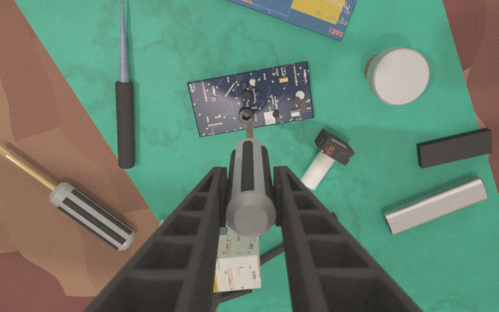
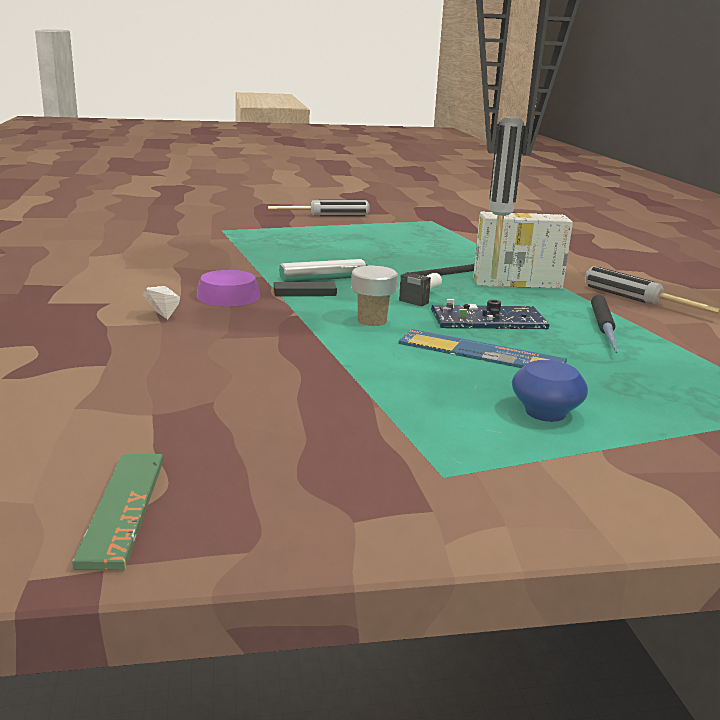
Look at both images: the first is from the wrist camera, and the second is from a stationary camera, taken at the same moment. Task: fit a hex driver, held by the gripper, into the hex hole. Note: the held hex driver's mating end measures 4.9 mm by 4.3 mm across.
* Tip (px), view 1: (249, 126)
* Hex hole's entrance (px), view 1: (246, 116)
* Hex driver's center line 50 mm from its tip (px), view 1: (250, 153)
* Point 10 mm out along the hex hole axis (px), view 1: (246, 120)
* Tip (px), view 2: (493, 278)
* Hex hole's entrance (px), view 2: (494, 301)
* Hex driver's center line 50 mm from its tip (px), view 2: (501, 213)
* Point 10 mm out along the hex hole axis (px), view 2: (495, 289)
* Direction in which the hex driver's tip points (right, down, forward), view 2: [-0.04, 0.92, 0.39]
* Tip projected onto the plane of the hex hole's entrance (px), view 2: (490, 300)
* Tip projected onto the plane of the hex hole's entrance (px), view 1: (249, 119)
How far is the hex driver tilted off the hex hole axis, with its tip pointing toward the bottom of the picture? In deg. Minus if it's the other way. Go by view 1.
0.0
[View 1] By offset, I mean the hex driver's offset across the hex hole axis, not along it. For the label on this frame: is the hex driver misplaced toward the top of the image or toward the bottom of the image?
Bottom
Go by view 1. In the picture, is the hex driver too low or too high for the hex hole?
It's too low in the picture.
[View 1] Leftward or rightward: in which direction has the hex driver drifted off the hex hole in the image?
Rightward
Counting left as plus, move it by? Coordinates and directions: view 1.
2.5 mm
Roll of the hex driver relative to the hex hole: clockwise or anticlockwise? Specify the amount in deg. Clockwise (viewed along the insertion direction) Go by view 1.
Hard to tell from this view: probably between 35.0° clockwise and 1.0° clockwise. A closer look or another angle would help.
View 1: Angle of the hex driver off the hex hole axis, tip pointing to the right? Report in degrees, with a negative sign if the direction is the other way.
0.0
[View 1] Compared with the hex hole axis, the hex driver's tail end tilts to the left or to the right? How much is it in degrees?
0.0°
